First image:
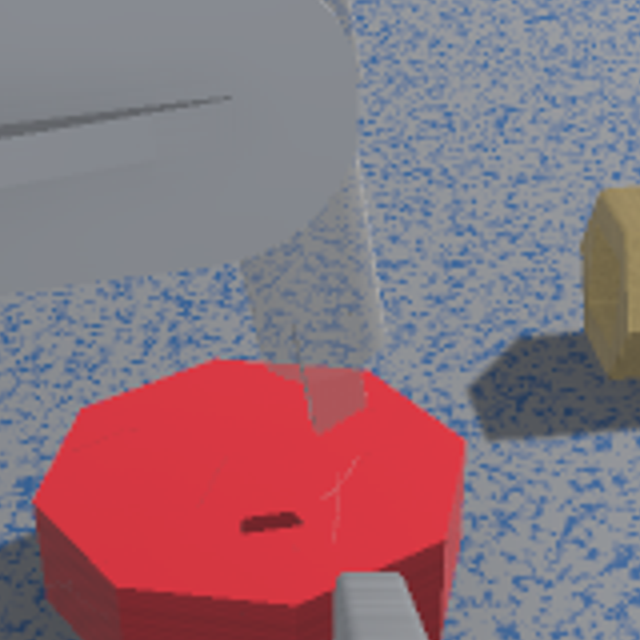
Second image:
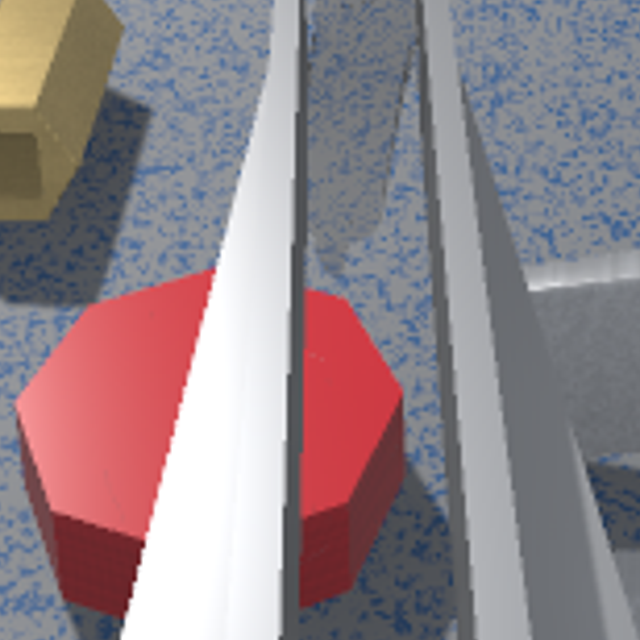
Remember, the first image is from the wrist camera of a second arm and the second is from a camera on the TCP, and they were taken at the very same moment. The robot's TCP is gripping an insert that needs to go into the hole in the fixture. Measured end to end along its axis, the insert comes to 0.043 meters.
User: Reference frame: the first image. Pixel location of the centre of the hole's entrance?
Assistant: (269, 522)
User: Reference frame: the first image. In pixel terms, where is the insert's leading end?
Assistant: (337, 415)
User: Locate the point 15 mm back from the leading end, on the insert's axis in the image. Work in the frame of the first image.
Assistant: (307, 264)
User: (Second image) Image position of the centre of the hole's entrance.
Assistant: (288, 393)
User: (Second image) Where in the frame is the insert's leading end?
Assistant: (327, 259)
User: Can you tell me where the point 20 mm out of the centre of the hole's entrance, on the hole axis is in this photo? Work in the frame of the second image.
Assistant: (281, 233)
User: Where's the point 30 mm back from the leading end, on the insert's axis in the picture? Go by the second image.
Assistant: (362, 38)
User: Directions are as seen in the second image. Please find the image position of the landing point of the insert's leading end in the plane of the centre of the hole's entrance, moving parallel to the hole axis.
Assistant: (331, 357)
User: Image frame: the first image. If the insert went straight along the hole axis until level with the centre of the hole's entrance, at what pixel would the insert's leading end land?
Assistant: (338, 543)
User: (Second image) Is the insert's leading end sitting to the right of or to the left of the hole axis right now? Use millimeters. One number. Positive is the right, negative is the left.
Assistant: +4.5
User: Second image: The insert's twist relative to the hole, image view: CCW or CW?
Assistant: CCW
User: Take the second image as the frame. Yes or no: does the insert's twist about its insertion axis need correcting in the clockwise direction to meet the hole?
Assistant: Yes
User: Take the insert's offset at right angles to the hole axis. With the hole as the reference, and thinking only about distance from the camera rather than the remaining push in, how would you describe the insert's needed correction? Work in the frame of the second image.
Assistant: Closer to the camera
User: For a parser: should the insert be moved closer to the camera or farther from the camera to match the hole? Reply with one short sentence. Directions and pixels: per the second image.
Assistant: It should be moved closer to the camera.
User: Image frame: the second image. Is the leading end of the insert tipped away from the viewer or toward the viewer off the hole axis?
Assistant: Away
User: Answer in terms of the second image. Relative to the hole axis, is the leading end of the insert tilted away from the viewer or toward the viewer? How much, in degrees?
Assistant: Away, 10°
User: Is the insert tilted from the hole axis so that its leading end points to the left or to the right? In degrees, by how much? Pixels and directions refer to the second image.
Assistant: Left, 7°
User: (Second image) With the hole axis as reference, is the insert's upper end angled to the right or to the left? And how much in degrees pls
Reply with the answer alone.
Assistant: Right, 7°
